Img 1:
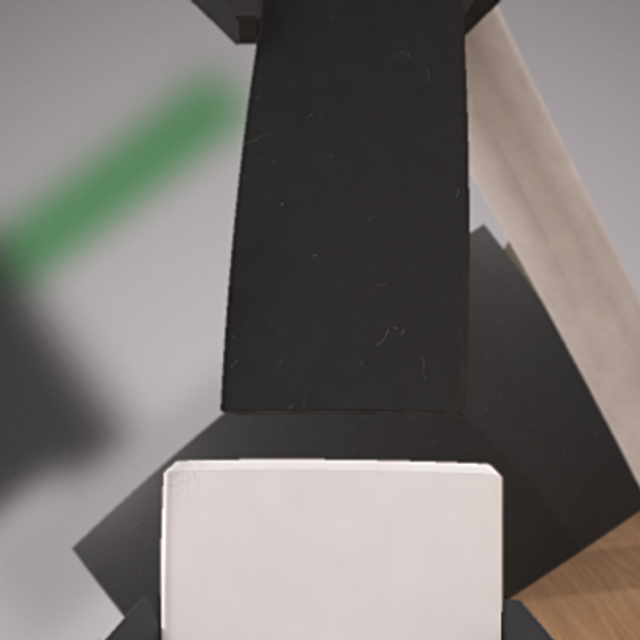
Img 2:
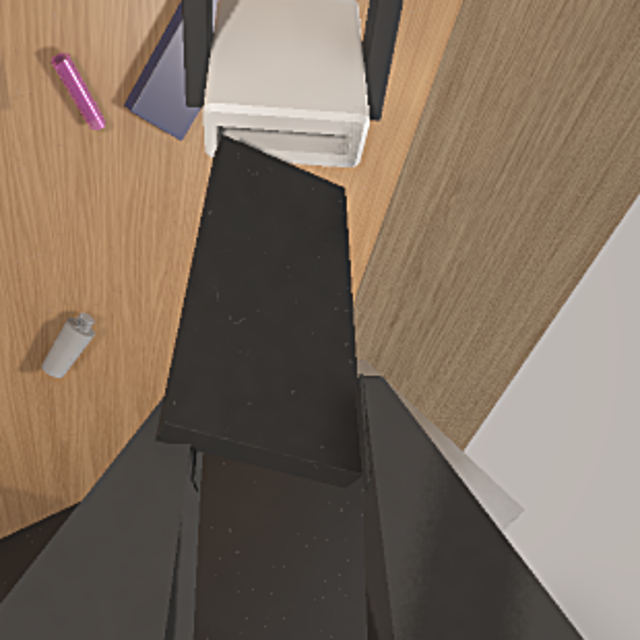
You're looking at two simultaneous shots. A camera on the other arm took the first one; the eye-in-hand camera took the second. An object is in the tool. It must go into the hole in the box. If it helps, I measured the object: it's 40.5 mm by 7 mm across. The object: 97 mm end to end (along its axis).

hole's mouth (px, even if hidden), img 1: (337, 470)
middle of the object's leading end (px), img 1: (338, 412)
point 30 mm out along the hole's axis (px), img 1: (339, 297)
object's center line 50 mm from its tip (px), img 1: (351, 146)
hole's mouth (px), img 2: (282, 140)
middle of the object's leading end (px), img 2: (281, 170)
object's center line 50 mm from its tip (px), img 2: (273, 286)
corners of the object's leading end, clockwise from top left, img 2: (222, 133), (345, 187), (334, 204), (213, 153)
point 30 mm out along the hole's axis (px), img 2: (281, 214)
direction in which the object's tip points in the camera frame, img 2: [0.03, -0.77, 0.64]
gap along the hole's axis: 10.2 mm
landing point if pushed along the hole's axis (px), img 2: (281, 147)
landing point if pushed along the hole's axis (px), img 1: (337, 473)

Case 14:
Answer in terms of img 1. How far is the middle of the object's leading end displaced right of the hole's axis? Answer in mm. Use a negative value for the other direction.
0.1

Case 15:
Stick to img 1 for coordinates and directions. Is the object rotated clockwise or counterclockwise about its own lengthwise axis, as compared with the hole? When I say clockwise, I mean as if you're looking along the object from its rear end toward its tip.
clockwise

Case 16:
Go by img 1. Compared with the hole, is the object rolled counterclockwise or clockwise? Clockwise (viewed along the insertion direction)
clockwise

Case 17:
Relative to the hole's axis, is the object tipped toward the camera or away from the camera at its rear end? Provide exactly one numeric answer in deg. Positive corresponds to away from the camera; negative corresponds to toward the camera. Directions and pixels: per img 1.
-10

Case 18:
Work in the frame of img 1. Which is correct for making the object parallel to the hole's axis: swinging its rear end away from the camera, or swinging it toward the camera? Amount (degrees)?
away, 10°

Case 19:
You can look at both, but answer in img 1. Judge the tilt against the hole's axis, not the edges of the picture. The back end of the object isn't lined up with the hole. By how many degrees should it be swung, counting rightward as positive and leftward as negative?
-2°

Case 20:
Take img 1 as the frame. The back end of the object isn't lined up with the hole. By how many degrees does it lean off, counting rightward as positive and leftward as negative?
+2°

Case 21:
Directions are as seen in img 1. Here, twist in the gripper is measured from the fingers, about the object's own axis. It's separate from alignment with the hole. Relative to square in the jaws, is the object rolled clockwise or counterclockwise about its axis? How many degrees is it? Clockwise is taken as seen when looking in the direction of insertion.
clockwise, 25°

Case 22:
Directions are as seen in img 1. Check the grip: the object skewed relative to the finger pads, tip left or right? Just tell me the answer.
left

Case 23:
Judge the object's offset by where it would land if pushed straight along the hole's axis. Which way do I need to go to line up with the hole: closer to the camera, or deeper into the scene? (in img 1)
Closer to the camera.

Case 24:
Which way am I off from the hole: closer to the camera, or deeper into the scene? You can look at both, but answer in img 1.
Deeper into the scene.

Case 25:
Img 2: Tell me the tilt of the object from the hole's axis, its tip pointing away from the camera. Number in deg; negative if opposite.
10
